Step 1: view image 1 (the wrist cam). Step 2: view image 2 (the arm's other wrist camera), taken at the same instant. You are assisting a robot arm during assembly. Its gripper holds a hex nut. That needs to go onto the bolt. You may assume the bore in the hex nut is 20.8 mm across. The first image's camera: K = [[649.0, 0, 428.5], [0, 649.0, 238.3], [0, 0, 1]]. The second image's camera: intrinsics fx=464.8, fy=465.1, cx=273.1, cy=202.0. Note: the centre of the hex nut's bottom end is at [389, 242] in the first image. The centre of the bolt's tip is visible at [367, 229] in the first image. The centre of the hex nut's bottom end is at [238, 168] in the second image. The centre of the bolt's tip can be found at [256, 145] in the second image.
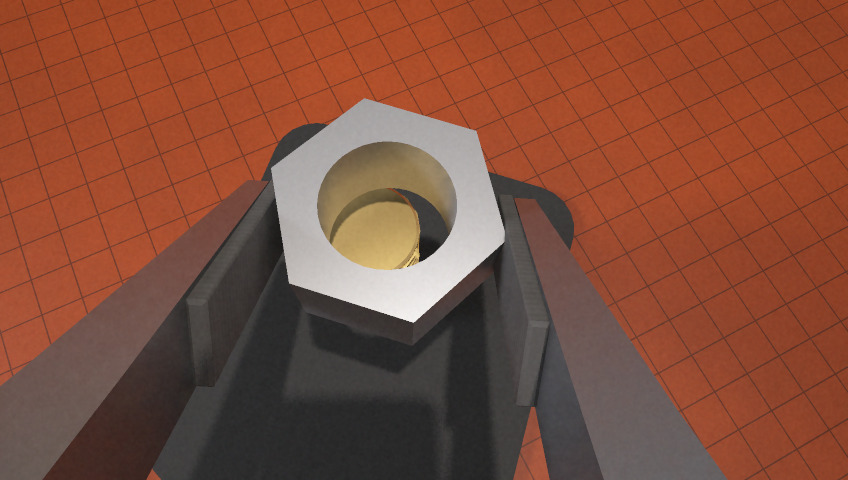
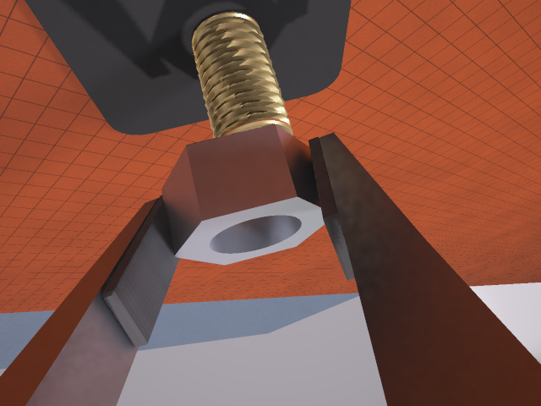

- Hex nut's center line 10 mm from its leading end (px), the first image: [388, 220]
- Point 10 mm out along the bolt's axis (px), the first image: [365, 207]
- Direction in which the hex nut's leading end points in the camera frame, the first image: [-0.04, 0.35, 0.94]
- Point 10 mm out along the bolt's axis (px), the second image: [266, 180]
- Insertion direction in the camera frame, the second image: [-0.25, -0.89, 0.38]
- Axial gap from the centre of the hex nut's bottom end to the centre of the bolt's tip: 7.2 mm
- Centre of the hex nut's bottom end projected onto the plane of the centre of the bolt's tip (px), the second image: [232, 142]
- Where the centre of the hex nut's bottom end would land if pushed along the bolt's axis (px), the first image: [390, 256]

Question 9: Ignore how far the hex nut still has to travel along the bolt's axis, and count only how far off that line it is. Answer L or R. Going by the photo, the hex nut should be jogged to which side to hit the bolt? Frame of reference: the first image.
L

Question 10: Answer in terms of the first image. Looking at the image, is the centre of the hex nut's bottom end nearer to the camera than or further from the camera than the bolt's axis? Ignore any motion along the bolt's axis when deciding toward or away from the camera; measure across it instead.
Nearer

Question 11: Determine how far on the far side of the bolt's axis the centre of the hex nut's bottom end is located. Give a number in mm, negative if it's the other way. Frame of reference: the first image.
-5.7

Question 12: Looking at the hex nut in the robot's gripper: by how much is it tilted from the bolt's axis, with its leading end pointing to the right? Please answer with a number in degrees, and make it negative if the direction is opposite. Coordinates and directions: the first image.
0
